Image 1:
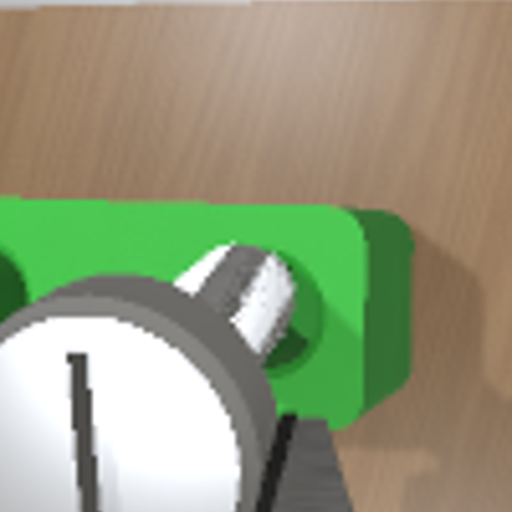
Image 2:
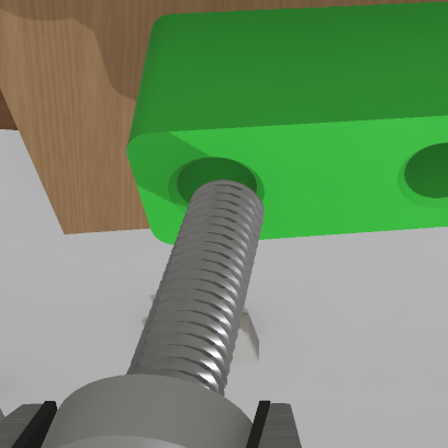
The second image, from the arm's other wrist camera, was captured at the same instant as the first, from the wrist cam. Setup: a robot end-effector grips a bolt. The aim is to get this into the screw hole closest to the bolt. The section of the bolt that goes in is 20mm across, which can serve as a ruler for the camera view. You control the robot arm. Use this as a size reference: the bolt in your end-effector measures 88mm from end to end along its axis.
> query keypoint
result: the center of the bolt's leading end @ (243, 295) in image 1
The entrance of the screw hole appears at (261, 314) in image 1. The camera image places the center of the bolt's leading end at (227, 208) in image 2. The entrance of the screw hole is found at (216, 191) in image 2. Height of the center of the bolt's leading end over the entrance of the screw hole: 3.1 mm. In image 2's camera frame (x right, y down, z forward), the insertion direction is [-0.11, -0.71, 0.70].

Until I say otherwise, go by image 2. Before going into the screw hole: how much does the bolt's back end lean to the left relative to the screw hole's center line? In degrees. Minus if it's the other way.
7.8
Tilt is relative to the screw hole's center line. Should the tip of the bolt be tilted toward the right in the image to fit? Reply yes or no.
no
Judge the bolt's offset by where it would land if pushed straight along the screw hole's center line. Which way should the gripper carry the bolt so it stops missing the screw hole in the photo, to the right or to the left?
It should carry it to the left.
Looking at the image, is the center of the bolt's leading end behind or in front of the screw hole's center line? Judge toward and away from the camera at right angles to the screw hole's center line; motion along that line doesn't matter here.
Behind
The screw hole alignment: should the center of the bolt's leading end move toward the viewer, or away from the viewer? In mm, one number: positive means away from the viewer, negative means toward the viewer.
-3.0
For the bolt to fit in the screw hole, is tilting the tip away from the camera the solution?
No
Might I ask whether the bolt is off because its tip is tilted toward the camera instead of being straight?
No
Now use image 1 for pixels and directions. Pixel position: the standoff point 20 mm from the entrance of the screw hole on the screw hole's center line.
(227, 321)
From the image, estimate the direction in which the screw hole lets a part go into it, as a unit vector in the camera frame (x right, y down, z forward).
[0.09, 0.11, 0.99]
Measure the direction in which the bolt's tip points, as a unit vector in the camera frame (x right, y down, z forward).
[-0.01, -0.06, 1.00]
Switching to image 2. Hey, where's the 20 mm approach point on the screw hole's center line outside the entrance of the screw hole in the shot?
(212, 249)
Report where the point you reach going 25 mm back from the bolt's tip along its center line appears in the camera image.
(209, 271)
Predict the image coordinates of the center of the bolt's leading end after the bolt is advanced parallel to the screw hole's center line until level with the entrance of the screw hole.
(228, 200)
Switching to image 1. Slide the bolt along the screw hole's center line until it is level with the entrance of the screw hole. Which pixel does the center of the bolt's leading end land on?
(248, 294)
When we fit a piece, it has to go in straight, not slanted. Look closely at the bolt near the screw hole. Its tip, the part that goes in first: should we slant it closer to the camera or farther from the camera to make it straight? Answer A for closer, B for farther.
A
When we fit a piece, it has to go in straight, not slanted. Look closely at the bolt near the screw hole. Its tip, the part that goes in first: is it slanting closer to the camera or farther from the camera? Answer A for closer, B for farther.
B
